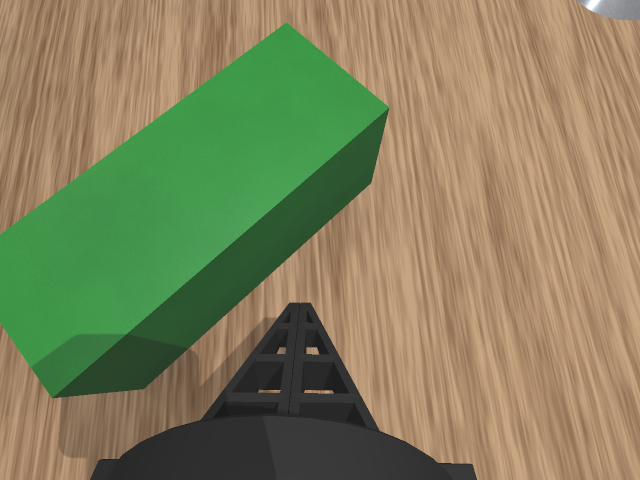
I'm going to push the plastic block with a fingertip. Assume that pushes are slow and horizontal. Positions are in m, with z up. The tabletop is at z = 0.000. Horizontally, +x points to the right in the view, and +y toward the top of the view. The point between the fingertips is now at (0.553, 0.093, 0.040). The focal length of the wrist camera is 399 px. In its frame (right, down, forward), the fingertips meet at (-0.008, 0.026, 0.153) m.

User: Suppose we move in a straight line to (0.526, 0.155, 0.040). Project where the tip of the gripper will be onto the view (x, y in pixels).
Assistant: (241, 162)

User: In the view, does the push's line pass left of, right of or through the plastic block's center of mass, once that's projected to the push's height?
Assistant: Right of it

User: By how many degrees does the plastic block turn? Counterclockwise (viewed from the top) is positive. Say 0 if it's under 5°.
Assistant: 21

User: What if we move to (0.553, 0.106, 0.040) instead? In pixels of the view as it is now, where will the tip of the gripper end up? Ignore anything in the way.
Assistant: (300, 271)

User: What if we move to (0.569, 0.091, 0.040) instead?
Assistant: (342, 311)
